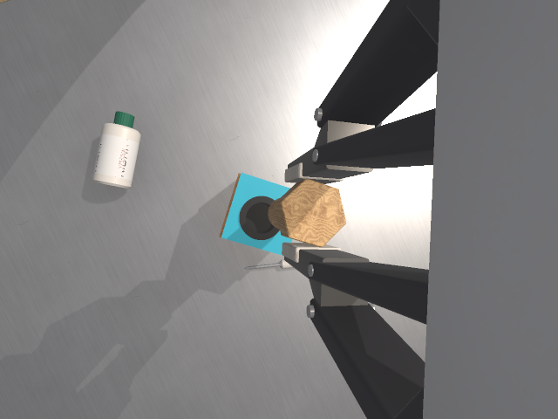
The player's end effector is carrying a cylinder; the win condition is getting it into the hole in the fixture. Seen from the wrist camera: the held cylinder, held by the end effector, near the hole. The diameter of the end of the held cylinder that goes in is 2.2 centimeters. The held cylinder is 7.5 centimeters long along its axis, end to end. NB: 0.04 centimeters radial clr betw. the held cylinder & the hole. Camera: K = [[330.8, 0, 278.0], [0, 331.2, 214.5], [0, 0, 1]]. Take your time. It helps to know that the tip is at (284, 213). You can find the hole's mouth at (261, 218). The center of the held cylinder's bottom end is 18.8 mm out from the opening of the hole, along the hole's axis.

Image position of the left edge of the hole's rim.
(245, 218)
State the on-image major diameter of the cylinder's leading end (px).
32 px
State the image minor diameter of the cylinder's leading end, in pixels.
31 px
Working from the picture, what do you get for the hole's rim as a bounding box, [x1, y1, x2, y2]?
[246, 202, 276, 233]
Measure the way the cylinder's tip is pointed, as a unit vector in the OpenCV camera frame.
[-0.17, 0.00, 0.99]
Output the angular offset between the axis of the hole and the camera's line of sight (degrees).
6°
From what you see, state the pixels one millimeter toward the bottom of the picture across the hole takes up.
1.4
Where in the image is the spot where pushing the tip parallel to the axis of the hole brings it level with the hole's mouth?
(279, 213)
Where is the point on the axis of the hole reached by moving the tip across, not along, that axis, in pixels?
(264, 218)
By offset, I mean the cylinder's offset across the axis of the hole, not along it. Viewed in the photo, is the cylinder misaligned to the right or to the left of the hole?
Right
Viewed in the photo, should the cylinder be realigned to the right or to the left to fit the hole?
Left
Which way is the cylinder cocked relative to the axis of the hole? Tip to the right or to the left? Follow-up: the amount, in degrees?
left, 1°
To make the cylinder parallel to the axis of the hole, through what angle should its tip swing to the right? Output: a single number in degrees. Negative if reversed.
1
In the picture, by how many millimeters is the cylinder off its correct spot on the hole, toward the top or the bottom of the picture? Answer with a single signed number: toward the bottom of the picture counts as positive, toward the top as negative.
-3.4 mm
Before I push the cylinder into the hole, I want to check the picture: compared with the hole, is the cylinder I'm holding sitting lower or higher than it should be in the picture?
higher
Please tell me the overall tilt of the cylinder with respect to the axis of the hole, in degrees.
1°
